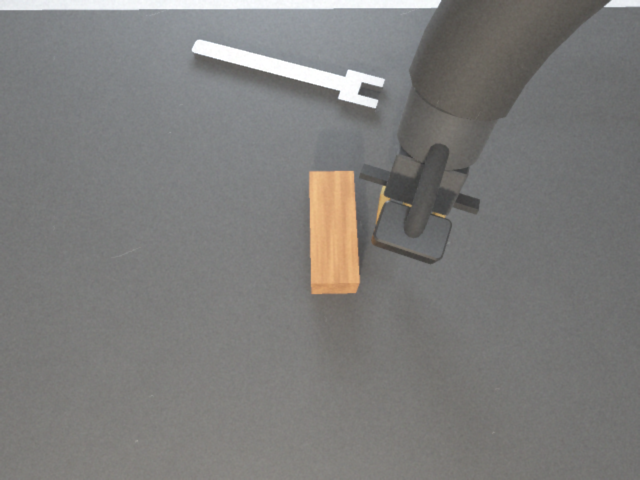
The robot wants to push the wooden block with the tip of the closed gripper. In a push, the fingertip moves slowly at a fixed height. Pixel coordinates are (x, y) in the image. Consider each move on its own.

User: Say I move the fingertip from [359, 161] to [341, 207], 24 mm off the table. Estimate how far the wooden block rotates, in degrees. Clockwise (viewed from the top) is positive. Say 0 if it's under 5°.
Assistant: 0

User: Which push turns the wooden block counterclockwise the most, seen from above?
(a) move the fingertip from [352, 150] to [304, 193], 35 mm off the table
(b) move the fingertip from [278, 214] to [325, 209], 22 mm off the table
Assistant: (a)

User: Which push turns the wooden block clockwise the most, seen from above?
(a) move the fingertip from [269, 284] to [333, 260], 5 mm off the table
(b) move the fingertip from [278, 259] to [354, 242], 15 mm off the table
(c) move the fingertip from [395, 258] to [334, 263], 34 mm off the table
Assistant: (c)

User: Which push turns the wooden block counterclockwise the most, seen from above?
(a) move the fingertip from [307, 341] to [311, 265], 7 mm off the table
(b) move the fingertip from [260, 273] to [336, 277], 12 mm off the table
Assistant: (b)
